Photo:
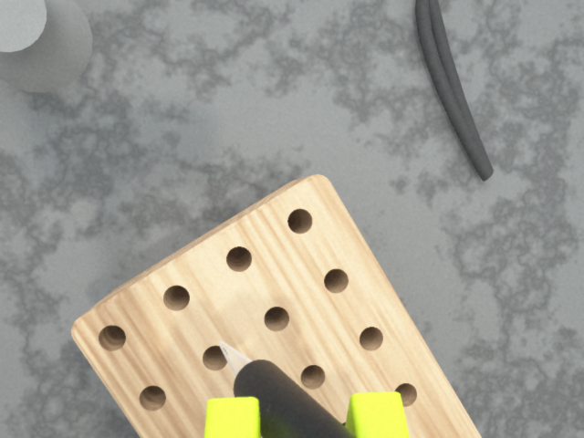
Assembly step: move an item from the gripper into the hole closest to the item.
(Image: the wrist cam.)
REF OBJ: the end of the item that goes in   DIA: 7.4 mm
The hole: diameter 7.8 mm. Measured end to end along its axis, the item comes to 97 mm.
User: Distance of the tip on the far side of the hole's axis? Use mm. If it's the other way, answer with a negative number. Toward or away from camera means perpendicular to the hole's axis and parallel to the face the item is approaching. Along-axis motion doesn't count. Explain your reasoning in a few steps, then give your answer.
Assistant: Tip at (220, 343), hole at (215, 358)
Gap along the axis ≈ 2.6 mm
Pushed straight in, it lands at (220, 340)
Its miss has a component of 17.7 px nearer to the camera
Scale that way ≈ 3.27 px/mm
Offset = 17.7 / 3.27 = 5.4 mm
Answer: -5.4

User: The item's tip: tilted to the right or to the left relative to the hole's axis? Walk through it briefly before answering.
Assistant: Tip at (220, 343)
50 mm back along its center line: (277, 406)
If it were straight, that would be at (217, 417)
The difference has a component of 59.7 px to the right
At about 5.02 px/mm, that's 59.7 / 5.02 = 11.9 mm
Its tail end leans asin(11.9 / 50) = 14° that way, so its tip points to the left
Answer: left

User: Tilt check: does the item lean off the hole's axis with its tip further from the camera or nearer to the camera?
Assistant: further
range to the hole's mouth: 15.6 cm
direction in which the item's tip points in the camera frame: [-0.36, -0.02, 0.93]
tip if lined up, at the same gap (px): (215, 361)
